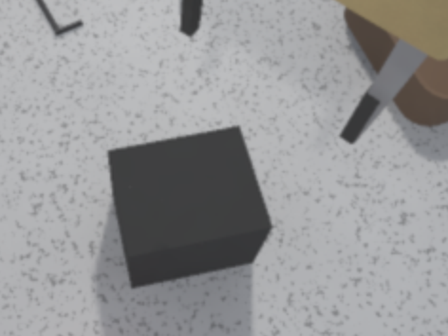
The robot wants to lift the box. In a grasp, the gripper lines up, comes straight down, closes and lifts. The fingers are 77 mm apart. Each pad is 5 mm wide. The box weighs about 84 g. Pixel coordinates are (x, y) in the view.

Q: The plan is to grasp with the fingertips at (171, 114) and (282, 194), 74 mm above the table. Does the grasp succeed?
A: No
